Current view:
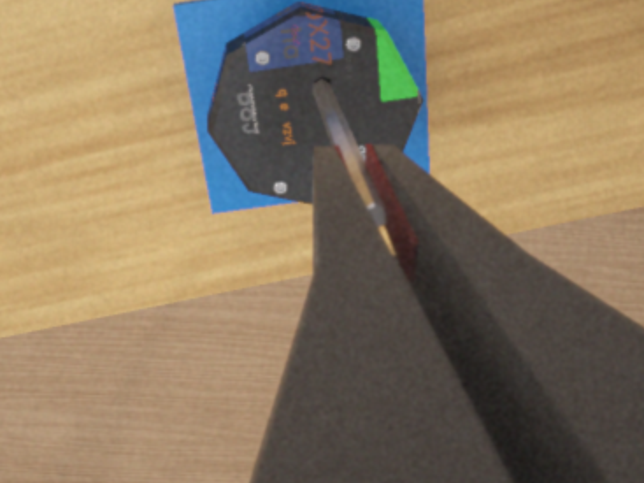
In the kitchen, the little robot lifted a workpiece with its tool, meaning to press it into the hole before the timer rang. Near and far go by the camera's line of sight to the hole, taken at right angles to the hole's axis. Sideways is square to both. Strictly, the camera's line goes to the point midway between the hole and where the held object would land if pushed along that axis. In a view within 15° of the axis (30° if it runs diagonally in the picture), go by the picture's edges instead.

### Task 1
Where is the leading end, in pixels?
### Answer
(321, 87)
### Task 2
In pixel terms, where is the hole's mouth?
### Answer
(322, 84)
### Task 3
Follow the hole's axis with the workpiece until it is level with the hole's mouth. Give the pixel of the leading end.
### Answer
(316, 77)
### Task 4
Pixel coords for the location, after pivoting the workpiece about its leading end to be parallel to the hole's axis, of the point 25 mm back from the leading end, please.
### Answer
(336, 126)
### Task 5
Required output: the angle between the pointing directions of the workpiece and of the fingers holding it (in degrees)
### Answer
6
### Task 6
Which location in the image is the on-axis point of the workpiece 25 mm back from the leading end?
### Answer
(332, 117)
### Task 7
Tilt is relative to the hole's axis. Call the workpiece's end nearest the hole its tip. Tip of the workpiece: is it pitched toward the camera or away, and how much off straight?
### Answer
Away, 6°
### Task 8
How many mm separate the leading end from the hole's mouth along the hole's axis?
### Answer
8.1 mm
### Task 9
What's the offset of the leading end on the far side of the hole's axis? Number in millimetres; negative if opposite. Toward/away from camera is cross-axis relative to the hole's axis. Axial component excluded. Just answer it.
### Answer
-3.0
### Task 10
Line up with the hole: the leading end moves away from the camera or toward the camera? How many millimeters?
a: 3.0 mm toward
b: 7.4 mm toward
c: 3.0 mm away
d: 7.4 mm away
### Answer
c
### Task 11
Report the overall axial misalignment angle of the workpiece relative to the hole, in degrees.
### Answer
6
